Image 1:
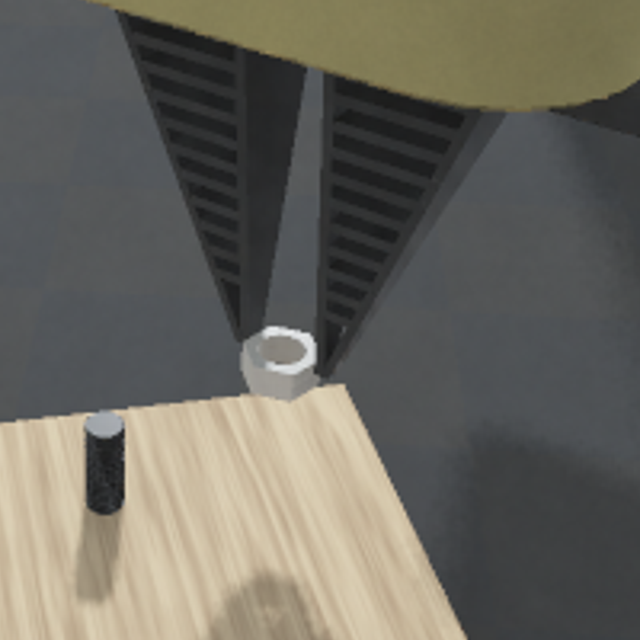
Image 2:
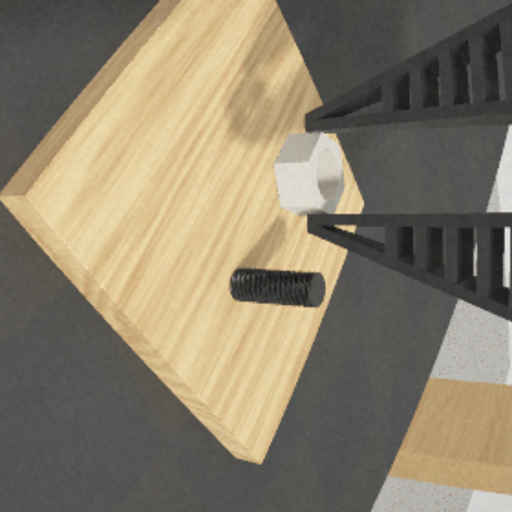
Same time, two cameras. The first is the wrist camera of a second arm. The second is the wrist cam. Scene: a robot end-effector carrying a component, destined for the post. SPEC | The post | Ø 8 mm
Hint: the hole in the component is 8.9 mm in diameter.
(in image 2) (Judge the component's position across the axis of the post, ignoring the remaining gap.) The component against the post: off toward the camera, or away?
toward the camera
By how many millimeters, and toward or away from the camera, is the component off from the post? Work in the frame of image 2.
24.9 mm toward the camera.
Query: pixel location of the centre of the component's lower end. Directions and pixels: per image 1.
(279, 378)
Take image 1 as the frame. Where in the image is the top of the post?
(104, 423)
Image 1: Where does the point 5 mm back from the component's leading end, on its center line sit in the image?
(281, 357)
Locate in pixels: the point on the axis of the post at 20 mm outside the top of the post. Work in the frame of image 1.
(104, 340)
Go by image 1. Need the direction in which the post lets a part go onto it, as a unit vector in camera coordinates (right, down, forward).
[0.03, 0.77, 0.64]
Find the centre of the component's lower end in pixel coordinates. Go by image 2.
(293, 176)
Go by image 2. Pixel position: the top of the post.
(318, 290)
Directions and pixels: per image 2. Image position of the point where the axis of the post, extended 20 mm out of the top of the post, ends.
(407, 295)
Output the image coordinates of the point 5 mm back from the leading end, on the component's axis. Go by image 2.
(318, 175)
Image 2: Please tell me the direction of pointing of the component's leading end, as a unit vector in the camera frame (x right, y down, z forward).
[-0.76, 0.01, 0.65]
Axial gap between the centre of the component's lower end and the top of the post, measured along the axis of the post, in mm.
6.7 mm
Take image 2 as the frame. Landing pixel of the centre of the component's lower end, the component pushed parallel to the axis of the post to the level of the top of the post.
(260, 177)
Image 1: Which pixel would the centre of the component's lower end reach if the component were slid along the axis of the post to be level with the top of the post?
(276, 405)
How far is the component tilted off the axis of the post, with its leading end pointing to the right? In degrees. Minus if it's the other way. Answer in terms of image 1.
0
